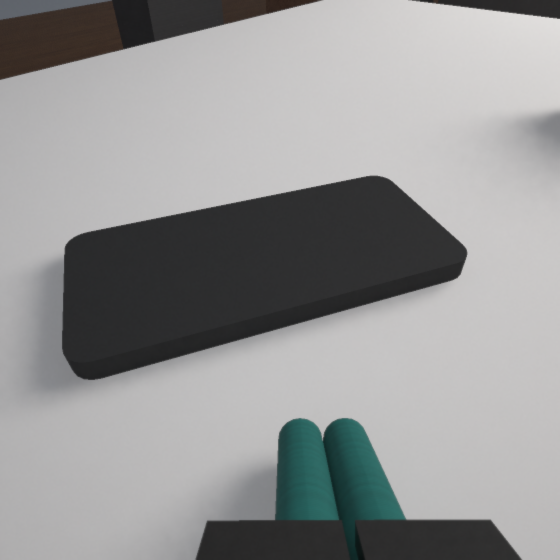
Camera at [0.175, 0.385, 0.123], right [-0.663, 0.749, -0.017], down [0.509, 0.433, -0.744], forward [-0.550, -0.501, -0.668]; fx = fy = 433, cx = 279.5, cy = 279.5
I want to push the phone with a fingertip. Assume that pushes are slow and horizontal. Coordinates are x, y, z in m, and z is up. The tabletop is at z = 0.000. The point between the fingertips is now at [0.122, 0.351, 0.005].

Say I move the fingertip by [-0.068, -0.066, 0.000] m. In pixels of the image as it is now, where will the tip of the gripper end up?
[296, 242]

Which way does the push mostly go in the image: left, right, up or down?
up

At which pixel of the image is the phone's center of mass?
[262, 255]

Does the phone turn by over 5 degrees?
Yes
